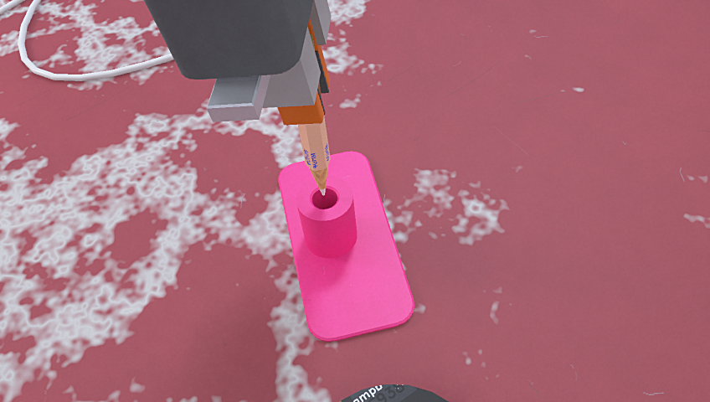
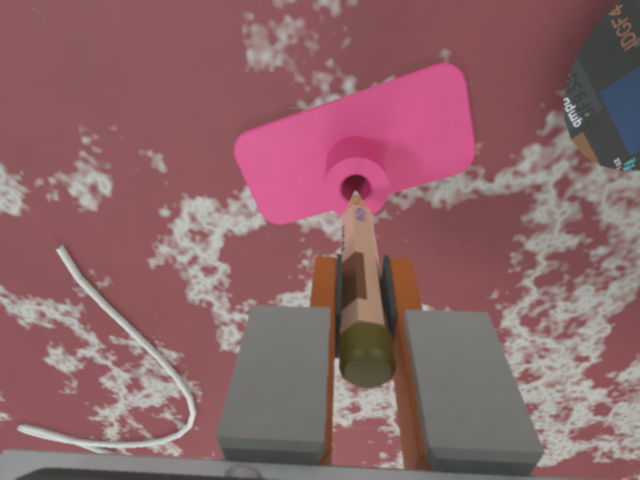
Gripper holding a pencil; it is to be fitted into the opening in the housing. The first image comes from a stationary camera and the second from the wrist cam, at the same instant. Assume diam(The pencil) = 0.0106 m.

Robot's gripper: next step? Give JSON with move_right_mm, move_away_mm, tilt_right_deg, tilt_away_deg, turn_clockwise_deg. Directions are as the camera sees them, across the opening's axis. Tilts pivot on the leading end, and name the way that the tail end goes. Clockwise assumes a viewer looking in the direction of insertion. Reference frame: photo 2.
{"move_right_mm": 0.1, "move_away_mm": -0.2, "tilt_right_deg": 0, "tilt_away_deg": 0, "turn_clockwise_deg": 0}
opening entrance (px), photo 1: (324, 197)
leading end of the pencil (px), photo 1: (323, 194)
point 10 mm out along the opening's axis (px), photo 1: (322, 183)
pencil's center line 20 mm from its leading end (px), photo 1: (318, 165)
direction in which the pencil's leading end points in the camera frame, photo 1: [0.06, 0.60, 0.80]
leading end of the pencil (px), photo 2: (355, 192)
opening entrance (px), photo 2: (355, 189)
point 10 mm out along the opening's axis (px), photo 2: (356, 200)
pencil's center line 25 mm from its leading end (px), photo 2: (357, 222)
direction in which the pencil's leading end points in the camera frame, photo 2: [0.06, -0.50, 0.87]
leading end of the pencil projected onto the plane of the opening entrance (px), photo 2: (355, 190)
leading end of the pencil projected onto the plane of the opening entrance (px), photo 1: (324, 197)
